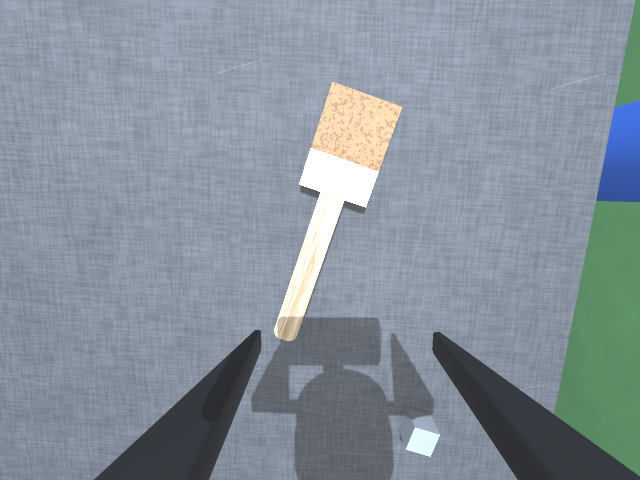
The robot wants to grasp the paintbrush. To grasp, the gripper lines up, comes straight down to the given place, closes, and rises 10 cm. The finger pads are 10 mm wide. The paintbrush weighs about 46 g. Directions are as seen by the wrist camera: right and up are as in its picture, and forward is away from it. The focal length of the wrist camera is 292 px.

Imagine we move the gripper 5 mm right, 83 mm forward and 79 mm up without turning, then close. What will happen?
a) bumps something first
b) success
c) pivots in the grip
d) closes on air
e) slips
b

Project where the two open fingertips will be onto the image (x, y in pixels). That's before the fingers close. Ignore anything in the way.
(290, 193) and (395, 193)

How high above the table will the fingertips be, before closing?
3 mm
